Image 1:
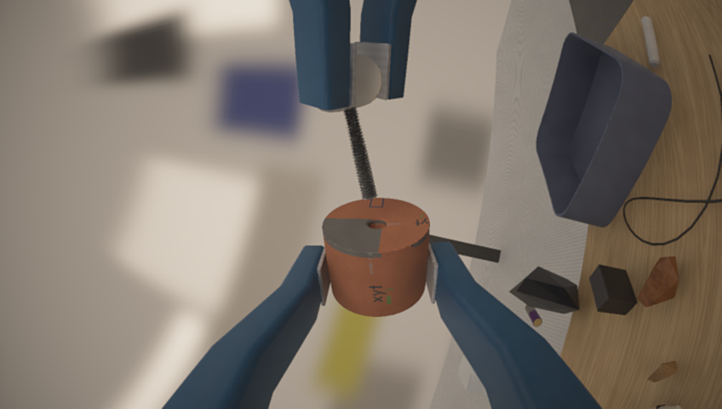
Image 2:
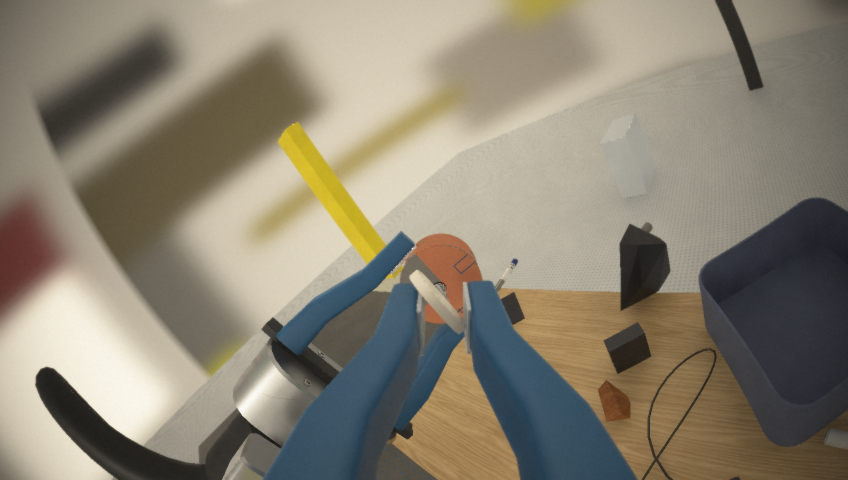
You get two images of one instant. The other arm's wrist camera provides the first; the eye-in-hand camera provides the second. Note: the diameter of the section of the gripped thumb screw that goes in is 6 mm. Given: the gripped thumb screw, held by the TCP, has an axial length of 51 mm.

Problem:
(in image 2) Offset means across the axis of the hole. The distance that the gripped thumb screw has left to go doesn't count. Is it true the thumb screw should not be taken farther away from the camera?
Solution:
No
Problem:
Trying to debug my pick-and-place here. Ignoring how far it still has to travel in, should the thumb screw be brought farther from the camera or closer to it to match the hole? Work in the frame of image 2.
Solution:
Farther
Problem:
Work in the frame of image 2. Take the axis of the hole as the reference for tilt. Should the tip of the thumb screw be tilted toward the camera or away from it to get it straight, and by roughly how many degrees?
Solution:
Toward the camera, 13.5°
